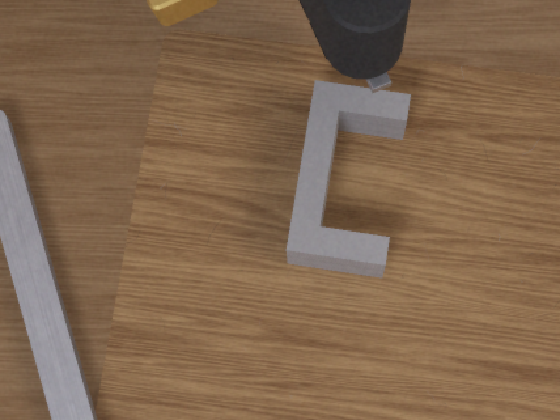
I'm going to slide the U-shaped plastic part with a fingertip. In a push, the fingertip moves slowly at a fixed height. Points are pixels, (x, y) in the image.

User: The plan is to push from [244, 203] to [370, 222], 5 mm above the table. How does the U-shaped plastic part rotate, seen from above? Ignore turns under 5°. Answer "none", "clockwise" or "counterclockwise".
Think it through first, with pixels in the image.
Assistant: In the image, it goes mostly right.
The center of mass is at [335, 177]. Projected to the push's height, it's at [335, 183].
The push's line passes below the center of mass.
Pushing right, below the center of mass, turns it counterclockwise.
Answer: counterclockwise
